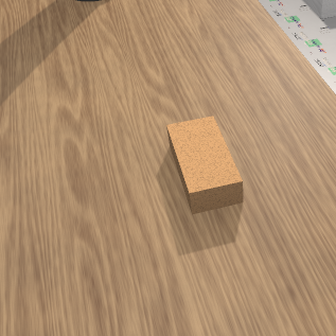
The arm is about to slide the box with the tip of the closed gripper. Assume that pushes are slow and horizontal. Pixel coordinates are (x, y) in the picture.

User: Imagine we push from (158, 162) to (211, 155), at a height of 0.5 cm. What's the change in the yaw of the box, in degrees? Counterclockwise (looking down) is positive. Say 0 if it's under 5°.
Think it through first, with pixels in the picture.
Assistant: In the picture, it goes mostly right.
The center of mass is at (203, 162). Projected to the push's height, it's at (204, 168).
The push's line passes above the center of mass.
Pushing right, above the center of mass, turns it clockwise.
Answer: -33
